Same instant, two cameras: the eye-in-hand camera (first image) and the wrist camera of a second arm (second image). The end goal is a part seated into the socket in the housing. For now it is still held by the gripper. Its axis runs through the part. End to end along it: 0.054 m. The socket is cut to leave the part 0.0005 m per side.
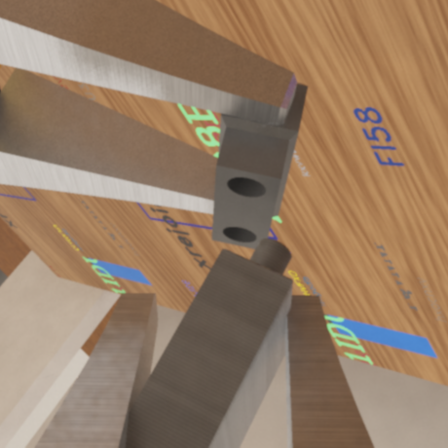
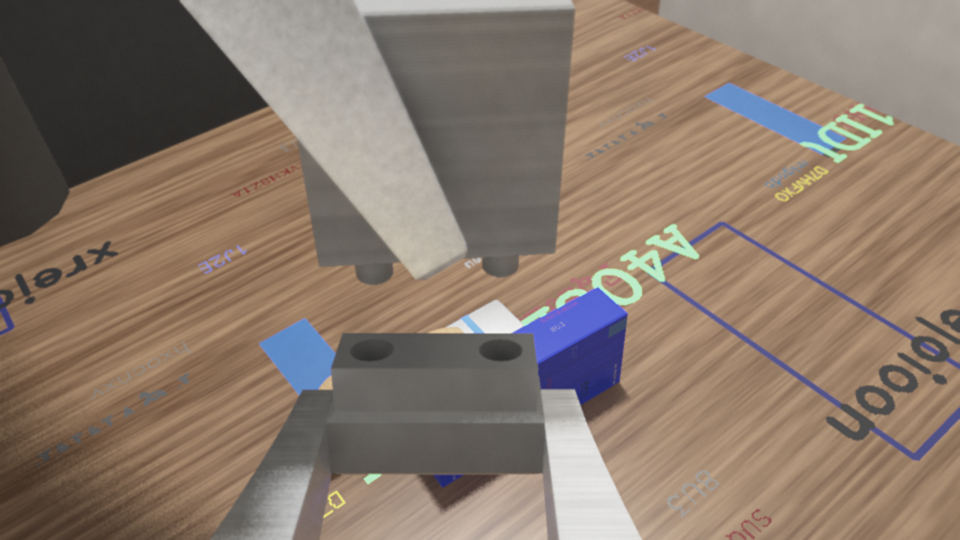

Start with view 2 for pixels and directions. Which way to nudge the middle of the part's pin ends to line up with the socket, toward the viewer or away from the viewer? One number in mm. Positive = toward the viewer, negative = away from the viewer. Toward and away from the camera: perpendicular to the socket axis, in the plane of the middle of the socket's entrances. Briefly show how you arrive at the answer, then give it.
View 2: tip at (438, 271), socket at (436, 350)
View 1: tip at (275, 271), socket at (242, 212)
Let g be the gap along the axis, d the offset away from view 2's camera, and s the offset to the right in view 2
s ≈ 0.7 mm
In view 2 it looks 15.2 mm out along the axis: 0.86 g + 0.5 d = 15.2
In view 1 it looks 9.7 mm across the axis (right is positive): 1.0 d + 0.1 s = 9.7
Solving: g = 12.1 mm, d = 9.6 mm
Answer: +9.6
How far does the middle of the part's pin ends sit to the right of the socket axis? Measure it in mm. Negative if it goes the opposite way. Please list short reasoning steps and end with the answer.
Tip at (438, 271), socket at (436, 350)
Gap along the axis ≈ 11.9 mm
Pushed straight in, it lands at (439, 325)
Its miss has a component of 3.7 px to the right
Scale that way ≈ 5.14 px/mm
Offset = 3.7 / 5.14 = 0.7 mm
Answer: +0.7
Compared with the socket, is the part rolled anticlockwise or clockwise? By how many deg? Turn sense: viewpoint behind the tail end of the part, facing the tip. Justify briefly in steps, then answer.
Across its tip, its midline runs from (356, 276) to (518, 266)
Matched to the socket, that would run from (357, 271) to (518, 271)
So it's rolled about 5° anticlockwise
Answer: anticlockwise, 5°
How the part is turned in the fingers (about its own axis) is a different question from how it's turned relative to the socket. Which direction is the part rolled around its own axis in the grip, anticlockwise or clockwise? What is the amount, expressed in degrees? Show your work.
Across its tip, its midline runs from (356, 276) to (518, 266)
Square in the fingers, that would run from (356, 275) to (518, 267)
So it's rolled about 0°
Answer: 0°
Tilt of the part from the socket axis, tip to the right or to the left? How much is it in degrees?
right, 1°
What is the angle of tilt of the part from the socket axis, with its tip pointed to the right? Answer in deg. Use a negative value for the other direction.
+1
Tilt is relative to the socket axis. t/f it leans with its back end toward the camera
true
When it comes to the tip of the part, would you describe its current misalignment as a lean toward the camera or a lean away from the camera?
Away
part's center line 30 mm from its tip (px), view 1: (209, 398)
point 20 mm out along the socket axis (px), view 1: (223, 296)
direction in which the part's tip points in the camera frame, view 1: [0.45, -0.78, 0.44]
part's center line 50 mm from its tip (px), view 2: (426, 19)
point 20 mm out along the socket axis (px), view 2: (433, 252)
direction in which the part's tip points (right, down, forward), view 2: [0.00, 0.77, 0.64]
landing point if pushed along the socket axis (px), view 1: (285, 222)
